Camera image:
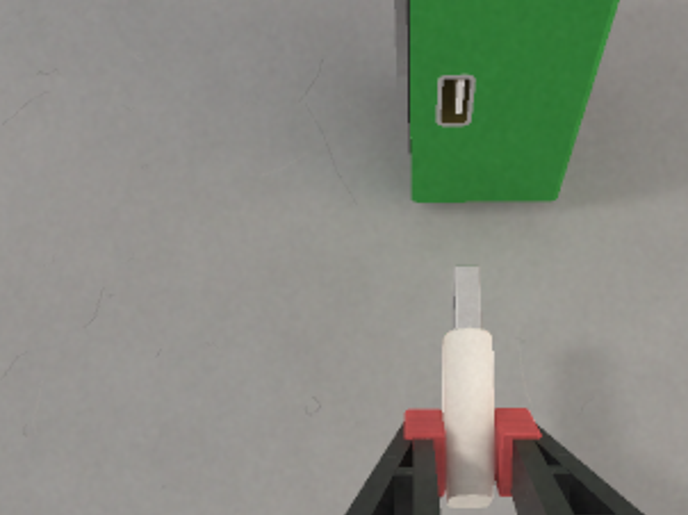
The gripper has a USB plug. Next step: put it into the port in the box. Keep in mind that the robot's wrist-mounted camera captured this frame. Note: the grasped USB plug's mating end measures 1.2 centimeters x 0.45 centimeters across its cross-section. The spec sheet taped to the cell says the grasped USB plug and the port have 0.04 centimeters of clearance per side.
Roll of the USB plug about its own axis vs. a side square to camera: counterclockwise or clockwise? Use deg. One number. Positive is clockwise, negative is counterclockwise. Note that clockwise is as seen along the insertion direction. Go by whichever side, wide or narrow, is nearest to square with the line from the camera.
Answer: +4.1

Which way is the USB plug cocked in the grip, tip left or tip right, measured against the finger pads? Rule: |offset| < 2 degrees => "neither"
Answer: neither

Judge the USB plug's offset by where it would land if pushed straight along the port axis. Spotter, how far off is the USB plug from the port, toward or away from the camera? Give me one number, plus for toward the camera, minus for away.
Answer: +2 mm

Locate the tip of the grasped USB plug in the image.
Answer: [465, 281]

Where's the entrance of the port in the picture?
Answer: [455, 101]

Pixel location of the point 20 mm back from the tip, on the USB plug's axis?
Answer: [467, 385]

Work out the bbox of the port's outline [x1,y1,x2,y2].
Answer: [440, 78, 470, 122]

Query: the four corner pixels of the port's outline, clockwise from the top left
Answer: [442, 78], [470, 78], [466, 122], [440, 122]

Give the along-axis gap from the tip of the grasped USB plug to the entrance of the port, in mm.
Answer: 39

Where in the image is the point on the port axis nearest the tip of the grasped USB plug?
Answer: [459, 285]

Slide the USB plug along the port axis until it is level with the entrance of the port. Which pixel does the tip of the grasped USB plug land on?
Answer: [460, 95]

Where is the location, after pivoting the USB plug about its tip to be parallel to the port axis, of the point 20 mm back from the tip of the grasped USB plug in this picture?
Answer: [467, 385]
